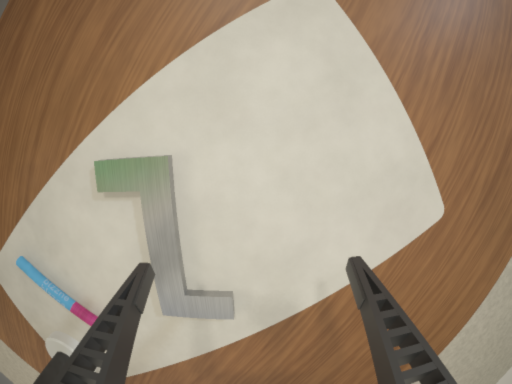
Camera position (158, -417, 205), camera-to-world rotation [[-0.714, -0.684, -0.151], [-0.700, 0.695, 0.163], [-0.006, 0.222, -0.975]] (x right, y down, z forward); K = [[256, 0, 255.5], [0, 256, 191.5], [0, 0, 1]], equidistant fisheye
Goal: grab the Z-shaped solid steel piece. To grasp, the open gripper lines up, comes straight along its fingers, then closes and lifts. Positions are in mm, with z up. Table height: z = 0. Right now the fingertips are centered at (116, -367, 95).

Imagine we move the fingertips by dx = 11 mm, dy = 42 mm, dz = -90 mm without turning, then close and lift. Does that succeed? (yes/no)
no

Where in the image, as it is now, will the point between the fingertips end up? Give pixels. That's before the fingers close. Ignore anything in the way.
(208, 238)

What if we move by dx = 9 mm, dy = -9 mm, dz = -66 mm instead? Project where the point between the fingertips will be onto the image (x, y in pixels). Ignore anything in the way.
(250, 207)

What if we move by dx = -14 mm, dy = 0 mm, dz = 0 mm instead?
(267, 285)

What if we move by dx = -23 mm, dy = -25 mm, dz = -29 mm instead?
(306, 243)

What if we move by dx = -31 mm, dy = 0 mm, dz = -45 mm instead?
(283, 264)

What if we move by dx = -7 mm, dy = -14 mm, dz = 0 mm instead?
(279, 259)

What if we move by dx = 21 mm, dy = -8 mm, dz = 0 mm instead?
(226, 231)

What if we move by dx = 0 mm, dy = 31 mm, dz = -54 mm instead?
(220, 258)
